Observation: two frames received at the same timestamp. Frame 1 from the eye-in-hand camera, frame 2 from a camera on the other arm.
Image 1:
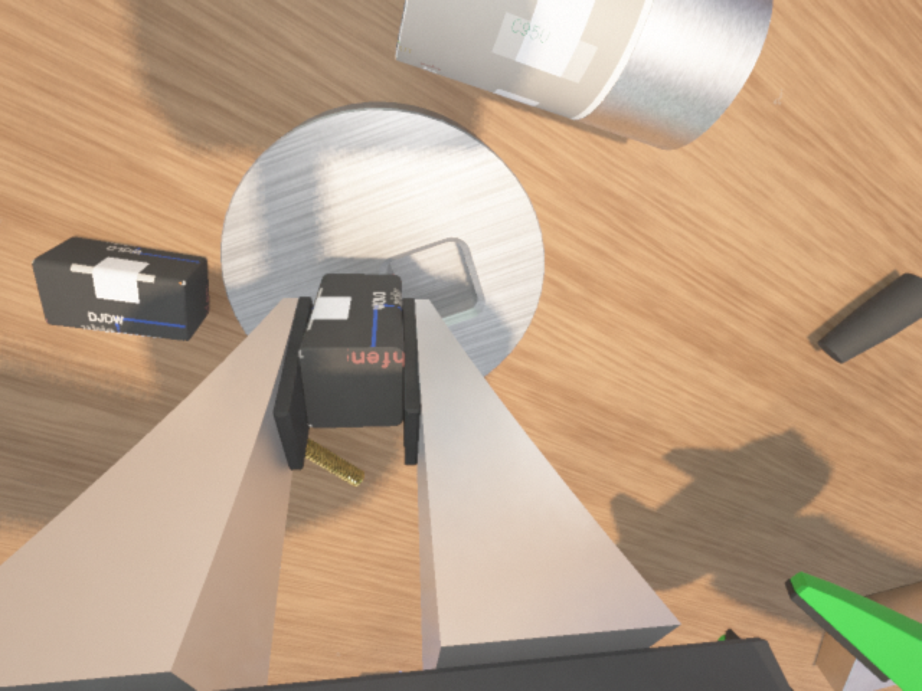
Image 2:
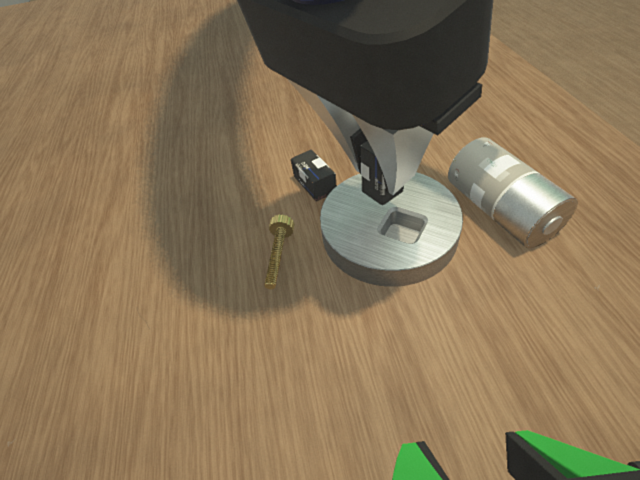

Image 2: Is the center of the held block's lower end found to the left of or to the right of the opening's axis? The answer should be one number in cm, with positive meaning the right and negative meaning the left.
-1.17
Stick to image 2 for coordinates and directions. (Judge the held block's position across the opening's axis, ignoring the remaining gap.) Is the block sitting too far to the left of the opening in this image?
Yes
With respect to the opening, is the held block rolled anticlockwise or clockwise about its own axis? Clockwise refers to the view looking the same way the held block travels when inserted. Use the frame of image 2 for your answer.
Clockwise
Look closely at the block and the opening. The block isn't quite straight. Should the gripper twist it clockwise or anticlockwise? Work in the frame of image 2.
anticlockwise
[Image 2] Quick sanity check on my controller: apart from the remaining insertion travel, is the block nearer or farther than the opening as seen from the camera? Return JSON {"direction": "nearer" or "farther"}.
{"direction": "farther"}
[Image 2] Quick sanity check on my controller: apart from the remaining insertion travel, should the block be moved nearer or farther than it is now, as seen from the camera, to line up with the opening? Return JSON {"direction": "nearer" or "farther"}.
{"direction": "nearer"}
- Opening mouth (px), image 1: (434, 288)
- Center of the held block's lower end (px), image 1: (363, 308)
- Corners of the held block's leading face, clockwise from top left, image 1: (321, 272), (401, 273), (401, 340), (327, 340)
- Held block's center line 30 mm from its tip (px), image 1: (353, 390)
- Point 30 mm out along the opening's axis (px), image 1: (444, 353)
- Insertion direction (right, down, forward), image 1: [-0.12, -0.53, 0.84]
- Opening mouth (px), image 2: (402, 224)
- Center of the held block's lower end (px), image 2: (382, 191)
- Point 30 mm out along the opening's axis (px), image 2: (406, 182)
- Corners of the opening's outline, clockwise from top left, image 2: (392, 207), (426, 218), (413, 242), (378, 231)
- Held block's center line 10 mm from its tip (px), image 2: (382, 177)
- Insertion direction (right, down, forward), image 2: [0.10, 0.65, 0.75]
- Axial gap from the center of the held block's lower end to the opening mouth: 1.30 cm
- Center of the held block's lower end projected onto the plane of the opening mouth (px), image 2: (382, 208)
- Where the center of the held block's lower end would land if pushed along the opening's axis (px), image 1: (366, 284)
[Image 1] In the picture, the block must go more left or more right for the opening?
More right
